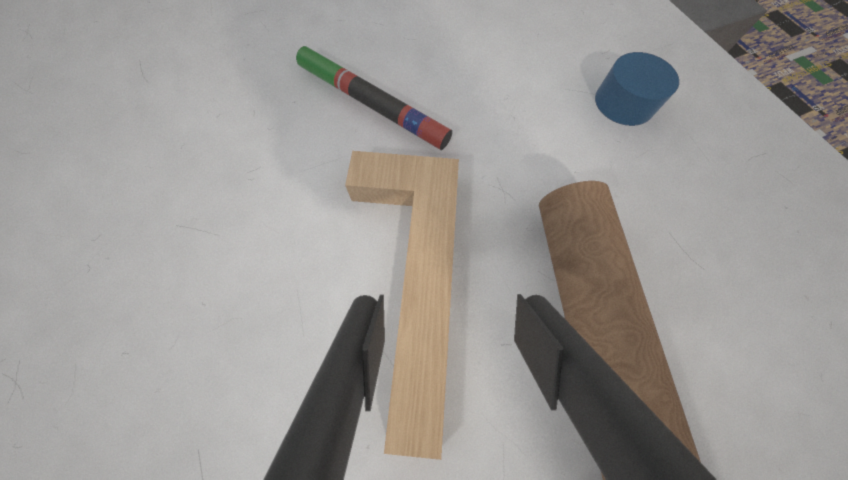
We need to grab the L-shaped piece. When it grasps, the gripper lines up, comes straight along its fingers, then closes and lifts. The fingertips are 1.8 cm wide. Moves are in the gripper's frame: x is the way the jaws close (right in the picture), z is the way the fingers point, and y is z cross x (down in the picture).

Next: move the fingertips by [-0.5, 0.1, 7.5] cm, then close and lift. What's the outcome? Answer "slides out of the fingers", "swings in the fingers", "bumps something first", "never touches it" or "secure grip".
secure grip
